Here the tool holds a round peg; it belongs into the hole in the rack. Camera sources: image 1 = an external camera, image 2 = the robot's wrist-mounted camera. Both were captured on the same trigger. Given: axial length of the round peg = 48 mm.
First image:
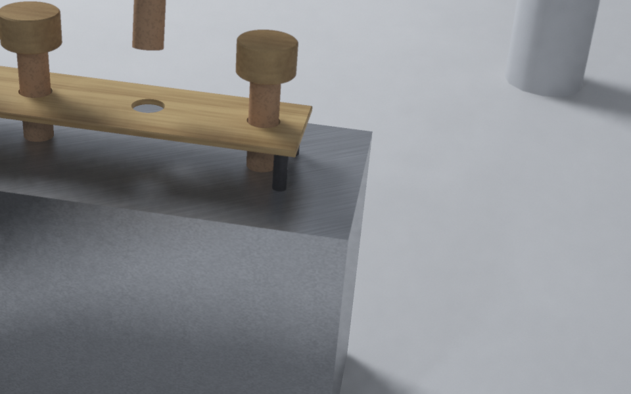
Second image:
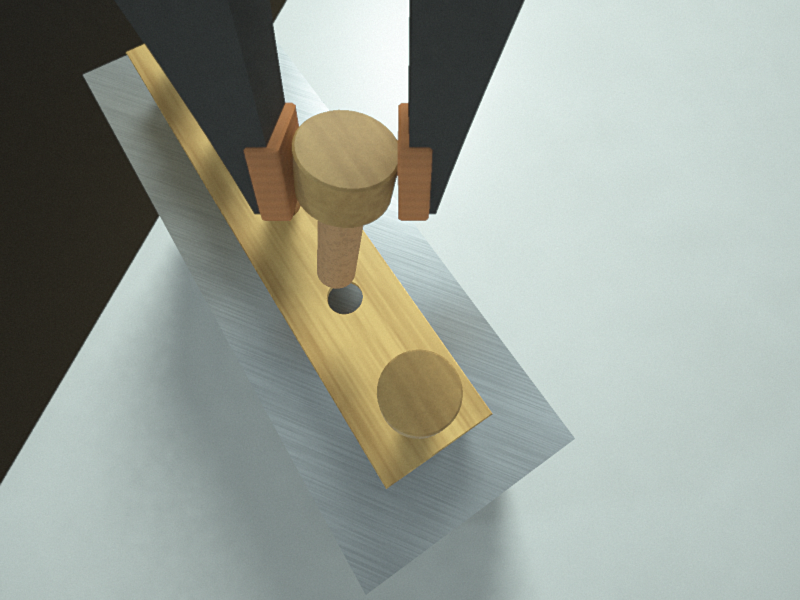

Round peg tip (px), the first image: (147, 47)
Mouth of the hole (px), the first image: (148, 105)
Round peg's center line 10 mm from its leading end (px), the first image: (149, 18)
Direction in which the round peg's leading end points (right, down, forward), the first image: [-0.09, 0.95, 0.30]
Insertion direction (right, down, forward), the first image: [-0.07, 0.87, 0.50]
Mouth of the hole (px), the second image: (344, 297)
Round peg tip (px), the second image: (336, 271)
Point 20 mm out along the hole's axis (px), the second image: (336, 273)
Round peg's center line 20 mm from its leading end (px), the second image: (340, 230)
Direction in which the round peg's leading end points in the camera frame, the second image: [-0.17, 0.44, 0.88]
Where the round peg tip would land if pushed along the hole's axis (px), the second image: (345, 297)
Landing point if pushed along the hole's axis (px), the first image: (148, 105)
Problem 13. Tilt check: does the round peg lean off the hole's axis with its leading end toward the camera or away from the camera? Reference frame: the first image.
Toward
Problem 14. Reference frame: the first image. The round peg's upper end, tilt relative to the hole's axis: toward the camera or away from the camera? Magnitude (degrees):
12° away
